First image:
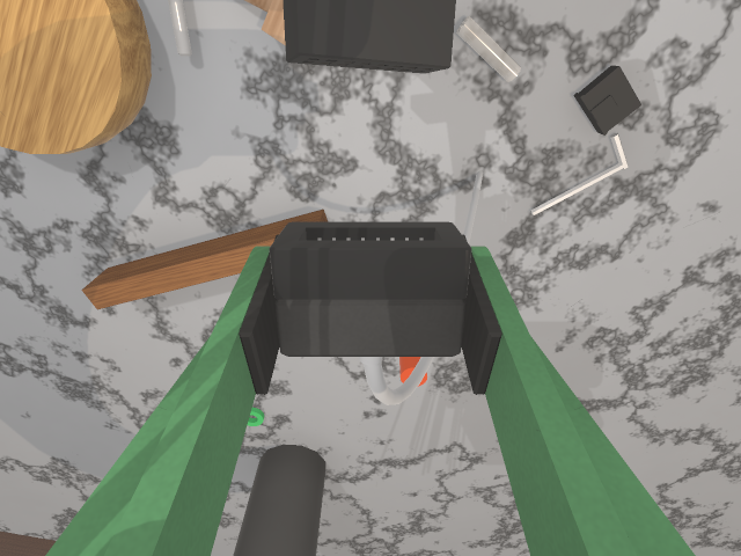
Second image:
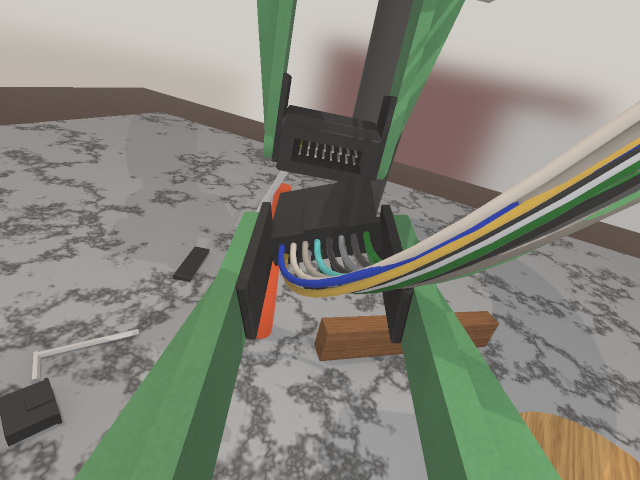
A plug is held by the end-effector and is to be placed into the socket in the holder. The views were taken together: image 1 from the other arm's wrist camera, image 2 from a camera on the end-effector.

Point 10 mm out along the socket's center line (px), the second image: [327, 168]

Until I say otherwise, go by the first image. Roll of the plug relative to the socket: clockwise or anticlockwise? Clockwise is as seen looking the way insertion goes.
Anticlockwise

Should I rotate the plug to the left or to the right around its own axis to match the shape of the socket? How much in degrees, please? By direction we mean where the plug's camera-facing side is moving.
Left, 24.0°
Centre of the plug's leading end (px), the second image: [327, 196]
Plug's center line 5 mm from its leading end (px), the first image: [370, 31]
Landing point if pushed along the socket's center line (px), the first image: [370, 233]
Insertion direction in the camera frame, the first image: [0.00, 0.92, 0.39]

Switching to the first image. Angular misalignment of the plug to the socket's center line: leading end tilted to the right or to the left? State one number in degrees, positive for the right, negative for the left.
-0.9
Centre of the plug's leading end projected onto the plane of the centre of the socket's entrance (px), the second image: [327, 157]

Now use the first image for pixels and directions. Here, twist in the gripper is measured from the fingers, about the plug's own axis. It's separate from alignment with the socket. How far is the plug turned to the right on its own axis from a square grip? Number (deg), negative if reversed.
13.4
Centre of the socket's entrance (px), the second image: [328, 156]
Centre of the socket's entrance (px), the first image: [370, 233]

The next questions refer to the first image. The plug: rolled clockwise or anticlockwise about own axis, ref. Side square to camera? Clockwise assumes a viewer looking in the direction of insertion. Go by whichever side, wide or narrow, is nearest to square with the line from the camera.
Anticlockwise
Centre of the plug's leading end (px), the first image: [370, 65]

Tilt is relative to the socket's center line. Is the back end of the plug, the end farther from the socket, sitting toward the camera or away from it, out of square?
Away from it
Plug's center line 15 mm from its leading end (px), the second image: [325, 226]
